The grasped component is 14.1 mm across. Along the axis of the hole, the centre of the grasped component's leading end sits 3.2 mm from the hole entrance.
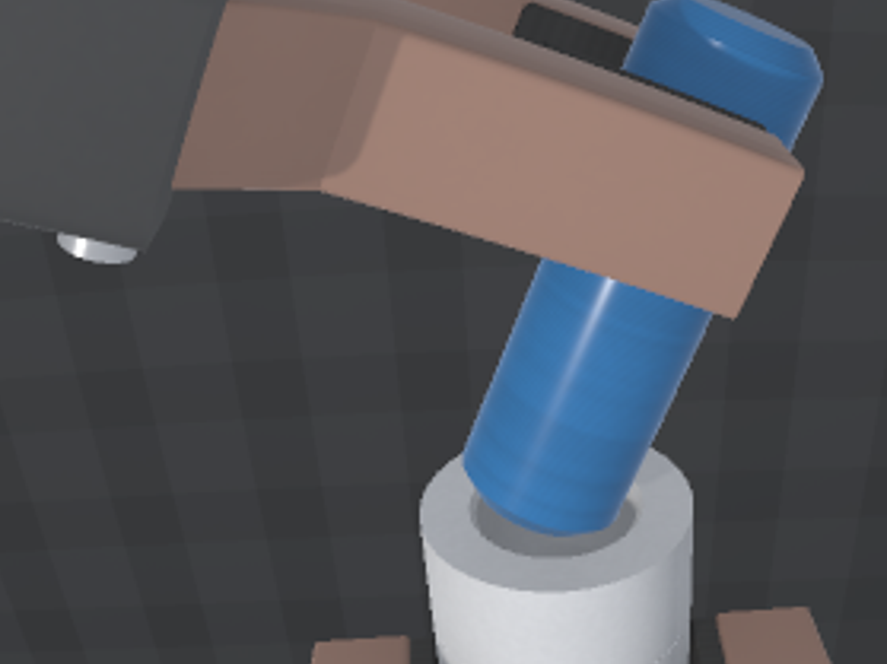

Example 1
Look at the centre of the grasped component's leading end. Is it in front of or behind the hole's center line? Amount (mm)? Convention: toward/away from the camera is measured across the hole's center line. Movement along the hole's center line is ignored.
in front, 3.6 mm

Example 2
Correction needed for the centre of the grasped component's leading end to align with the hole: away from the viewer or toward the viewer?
away

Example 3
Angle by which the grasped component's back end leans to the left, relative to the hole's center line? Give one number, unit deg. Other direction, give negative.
-24

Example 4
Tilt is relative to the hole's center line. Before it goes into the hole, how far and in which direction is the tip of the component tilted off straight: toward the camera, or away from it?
7° toward the camera

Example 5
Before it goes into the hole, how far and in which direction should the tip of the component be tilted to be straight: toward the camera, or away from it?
7° away from the camera

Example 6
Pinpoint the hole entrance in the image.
(556, 503)

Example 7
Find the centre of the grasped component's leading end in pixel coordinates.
(533, 499)

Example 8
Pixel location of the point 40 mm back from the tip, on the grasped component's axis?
(726, 64)

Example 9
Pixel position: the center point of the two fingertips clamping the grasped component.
(716, 165)

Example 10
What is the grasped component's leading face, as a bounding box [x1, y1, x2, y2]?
[474, 465, 591, 536]

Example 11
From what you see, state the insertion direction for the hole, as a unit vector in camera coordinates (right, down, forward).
[0.03, 0.76, 0.65]

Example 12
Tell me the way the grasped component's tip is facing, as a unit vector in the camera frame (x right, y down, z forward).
[-0.37, 0.79, 0.49]

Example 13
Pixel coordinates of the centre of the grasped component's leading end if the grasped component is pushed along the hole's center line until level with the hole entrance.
(535, 529)

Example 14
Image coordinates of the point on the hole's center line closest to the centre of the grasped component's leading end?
(554, 473)
